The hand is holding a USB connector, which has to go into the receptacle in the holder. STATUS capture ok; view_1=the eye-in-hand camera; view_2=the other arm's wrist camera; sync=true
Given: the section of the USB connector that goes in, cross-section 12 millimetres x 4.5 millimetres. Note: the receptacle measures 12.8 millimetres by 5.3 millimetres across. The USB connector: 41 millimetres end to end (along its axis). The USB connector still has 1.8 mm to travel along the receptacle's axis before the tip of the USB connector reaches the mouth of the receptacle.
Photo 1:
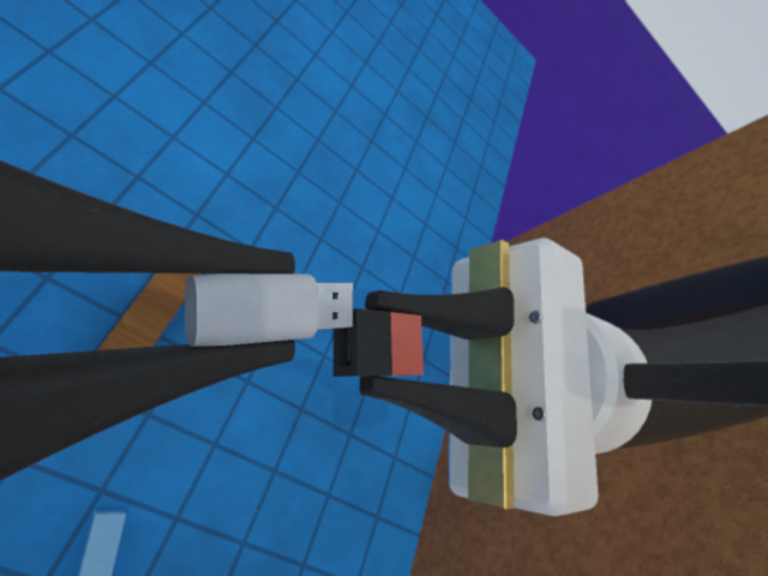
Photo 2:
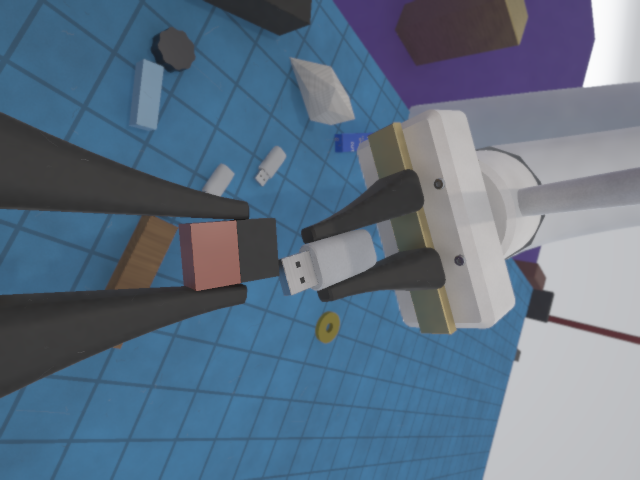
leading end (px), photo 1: (348, 304)
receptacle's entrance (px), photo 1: (344, 343)
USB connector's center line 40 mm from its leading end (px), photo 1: (195, 310)
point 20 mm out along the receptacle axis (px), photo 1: (280, 339)
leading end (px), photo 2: (282, 277)
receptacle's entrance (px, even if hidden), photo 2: (269, 246)
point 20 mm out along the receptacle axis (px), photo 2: (318, 240)
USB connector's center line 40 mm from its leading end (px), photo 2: (363, 249)
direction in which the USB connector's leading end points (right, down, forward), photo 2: [-0.72, 0.21, -0.66]
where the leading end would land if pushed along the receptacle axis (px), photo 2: (277, 278)
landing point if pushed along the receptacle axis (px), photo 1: (353, 305)

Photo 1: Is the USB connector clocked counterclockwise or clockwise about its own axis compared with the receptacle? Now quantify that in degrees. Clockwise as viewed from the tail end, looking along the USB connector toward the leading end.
clockwise, 11 deg

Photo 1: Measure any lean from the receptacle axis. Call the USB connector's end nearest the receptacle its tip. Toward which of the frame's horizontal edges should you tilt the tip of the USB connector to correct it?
Toward the bottom edge

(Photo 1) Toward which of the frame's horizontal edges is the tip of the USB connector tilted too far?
Toward the top edge

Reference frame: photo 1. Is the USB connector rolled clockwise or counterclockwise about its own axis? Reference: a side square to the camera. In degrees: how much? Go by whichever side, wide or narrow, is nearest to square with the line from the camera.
clockwise, 4 deg

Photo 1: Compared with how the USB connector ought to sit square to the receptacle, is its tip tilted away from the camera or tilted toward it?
Toward it

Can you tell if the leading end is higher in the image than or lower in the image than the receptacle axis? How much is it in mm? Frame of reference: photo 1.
higher, 10.6 mm

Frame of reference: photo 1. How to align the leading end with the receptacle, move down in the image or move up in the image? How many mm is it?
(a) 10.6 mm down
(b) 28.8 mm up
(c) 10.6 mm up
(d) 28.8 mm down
a

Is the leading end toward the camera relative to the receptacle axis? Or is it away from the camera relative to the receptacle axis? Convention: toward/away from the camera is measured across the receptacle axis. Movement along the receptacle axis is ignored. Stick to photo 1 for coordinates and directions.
toward

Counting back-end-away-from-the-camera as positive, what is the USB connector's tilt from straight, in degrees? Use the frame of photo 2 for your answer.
5 degrees
